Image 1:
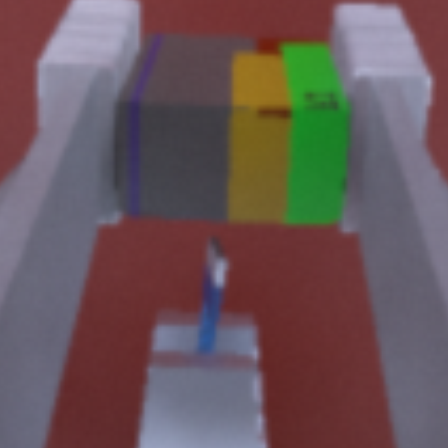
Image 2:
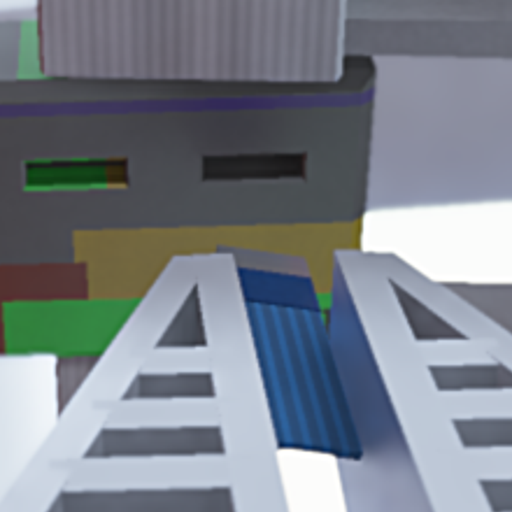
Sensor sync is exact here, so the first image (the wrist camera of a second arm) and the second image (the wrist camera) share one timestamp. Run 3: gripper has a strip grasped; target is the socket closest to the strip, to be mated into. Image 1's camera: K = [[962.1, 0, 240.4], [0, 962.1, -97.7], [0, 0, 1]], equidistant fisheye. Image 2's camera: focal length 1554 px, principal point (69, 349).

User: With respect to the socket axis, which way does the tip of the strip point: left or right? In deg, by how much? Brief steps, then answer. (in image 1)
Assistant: Tip at (217, 247)
10 mm back along its center line: (210, 309)
If it were straight, that would be at (215, 309)
The difference has a component of 5.7 px left
At about 7.06 px/mm, that's 5.7 / 7.06 = 0.8 mm
Its tail end leans asin(0.8 / 10) = 5° that way, so its tip points right
Final answer: 5° right
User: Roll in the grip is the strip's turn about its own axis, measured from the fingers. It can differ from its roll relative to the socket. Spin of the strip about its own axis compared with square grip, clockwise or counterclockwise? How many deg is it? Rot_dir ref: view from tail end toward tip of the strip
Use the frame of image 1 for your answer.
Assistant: 11° clockwise
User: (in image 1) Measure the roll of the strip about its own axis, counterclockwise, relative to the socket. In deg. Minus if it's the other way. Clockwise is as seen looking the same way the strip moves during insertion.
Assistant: -11
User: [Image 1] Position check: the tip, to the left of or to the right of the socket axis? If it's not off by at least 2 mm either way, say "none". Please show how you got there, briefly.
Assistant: Tip at (217, 247), socket at (187, 192)
Gap along the axis ≈ 8.3 mm
Pushed straight in, it lands at (219, 193)
Its miss has a component of 31.7 px right
Scale that way ≈ 7.38 px/mm
Offset = 31.7 / 7.38 = 4.3 mm
Final answer: right
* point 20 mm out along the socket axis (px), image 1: (185, 318)
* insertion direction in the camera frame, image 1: [0.03, -1.00, -0.09]
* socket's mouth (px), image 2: (252, 168)
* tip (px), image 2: (259, 257)
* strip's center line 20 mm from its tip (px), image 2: (287, 369)
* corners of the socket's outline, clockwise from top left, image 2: (202, 157), (303, 154), (302, 179), (202, 182)
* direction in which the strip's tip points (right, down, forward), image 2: [0.01, -0.46, 0.89]
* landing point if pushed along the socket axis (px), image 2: (250, 212)
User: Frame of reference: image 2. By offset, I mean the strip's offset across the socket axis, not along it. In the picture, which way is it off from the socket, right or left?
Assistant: left
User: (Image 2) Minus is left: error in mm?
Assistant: -1.0 mm
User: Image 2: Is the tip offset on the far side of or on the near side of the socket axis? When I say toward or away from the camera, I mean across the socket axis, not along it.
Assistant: far side
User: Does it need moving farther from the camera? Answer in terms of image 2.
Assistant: No.
